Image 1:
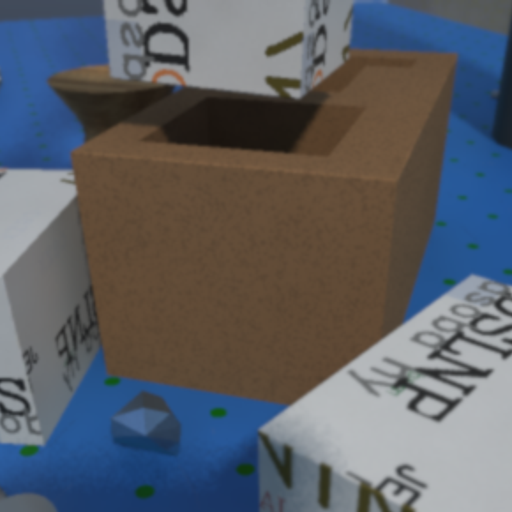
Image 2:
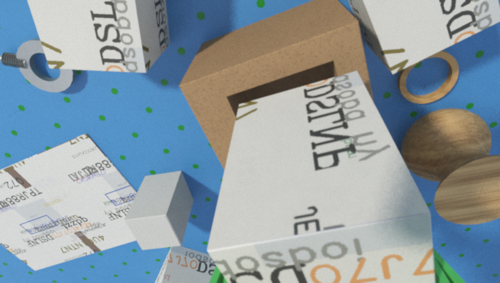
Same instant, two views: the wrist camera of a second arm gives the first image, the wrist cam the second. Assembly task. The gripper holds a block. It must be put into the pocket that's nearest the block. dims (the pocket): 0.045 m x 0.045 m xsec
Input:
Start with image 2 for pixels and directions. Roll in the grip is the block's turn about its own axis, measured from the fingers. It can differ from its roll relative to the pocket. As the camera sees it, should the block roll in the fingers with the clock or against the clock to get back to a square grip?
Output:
with the clock

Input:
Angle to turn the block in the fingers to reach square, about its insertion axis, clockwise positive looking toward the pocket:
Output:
+17.2°

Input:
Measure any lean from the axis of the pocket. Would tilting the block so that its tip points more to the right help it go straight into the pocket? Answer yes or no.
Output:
no

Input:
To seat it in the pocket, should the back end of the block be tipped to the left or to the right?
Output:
right

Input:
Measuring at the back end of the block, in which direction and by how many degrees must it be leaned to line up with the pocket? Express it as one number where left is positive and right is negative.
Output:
-2.2°

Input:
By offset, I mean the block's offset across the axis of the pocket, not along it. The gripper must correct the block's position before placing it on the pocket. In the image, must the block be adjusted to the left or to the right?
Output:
To the left

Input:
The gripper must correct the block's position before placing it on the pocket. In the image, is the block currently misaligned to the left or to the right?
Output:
To the right

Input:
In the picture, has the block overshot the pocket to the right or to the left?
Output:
It has overshot to the right.
